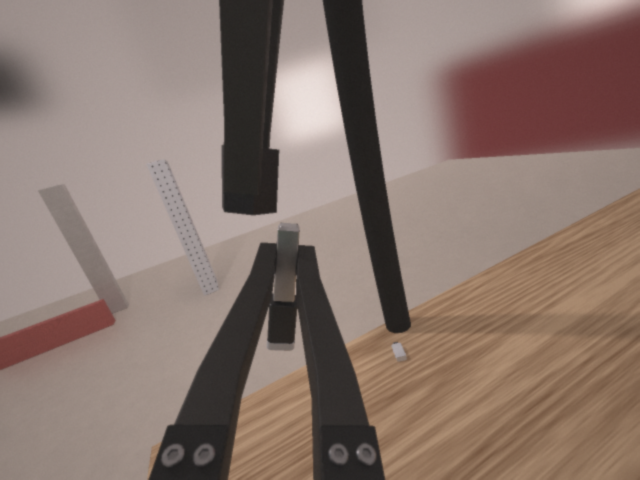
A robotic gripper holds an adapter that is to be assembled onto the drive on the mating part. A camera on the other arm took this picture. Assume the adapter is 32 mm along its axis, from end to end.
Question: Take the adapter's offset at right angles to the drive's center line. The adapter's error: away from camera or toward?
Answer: Toward the camera.
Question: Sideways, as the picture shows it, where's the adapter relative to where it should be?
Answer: Too far left
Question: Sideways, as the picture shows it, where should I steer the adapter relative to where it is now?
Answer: Further right
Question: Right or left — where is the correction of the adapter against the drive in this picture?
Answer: Right
